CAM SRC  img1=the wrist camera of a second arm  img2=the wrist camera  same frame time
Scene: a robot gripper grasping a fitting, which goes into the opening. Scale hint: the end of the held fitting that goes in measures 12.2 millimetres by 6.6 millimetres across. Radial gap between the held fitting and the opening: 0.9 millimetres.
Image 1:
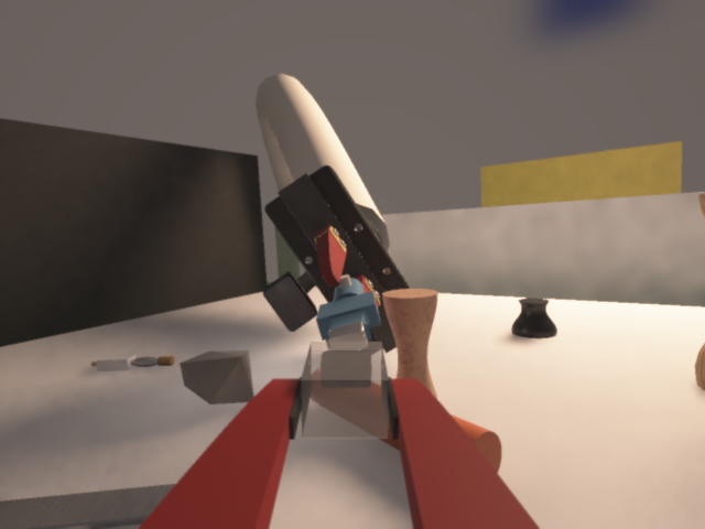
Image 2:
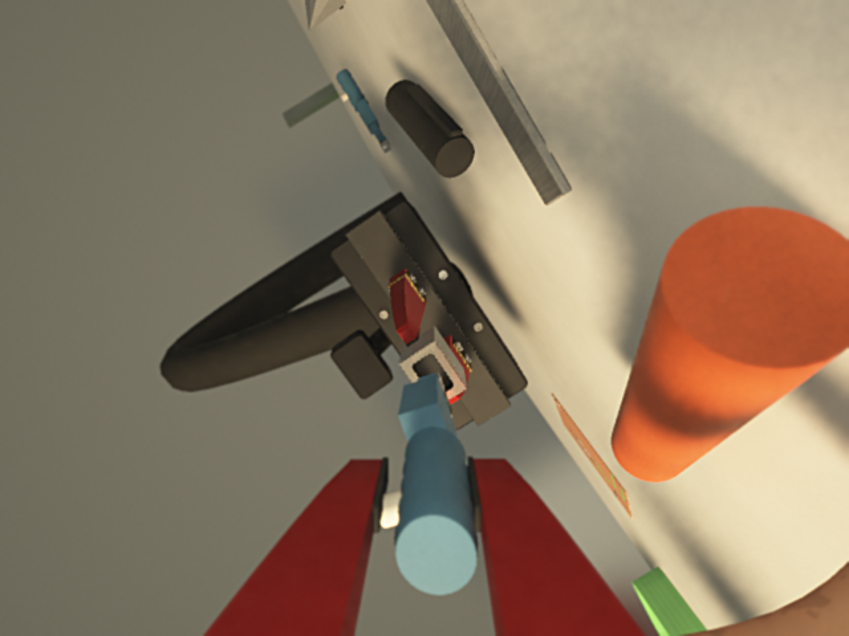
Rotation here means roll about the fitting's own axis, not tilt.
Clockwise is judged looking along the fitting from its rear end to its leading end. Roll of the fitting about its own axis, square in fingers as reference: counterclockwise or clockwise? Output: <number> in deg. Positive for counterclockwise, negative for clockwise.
18

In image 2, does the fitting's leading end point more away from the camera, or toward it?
away
